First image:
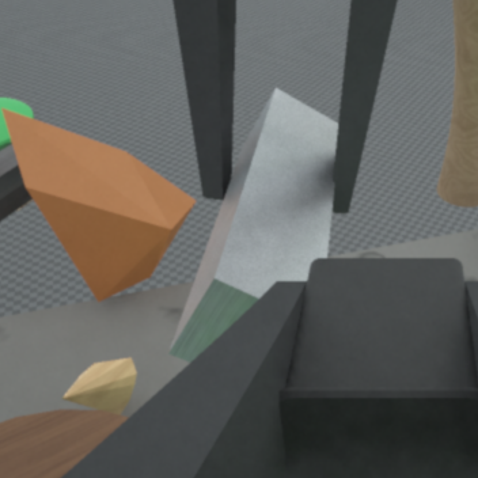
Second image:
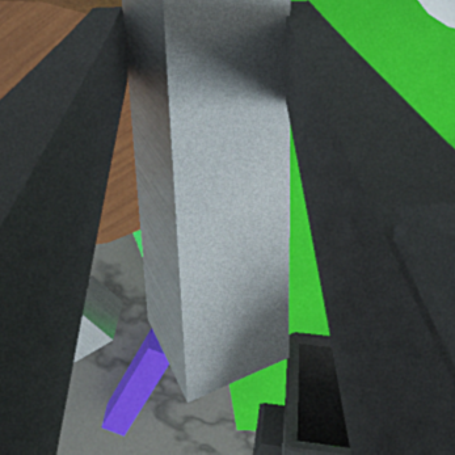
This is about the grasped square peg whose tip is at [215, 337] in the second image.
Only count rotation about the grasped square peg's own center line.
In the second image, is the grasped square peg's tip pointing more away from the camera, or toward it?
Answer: Away

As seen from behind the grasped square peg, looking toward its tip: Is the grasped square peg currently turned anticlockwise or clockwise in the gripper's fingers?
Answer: Anticlockwise

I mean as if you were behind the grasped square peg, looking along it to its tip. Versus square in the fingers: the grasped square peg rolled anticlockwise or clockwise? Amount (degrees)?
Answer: Anticlockwise, 25°

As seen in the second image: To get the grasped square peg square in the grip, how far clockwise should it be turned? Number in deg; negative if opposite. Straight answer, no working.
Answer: 25
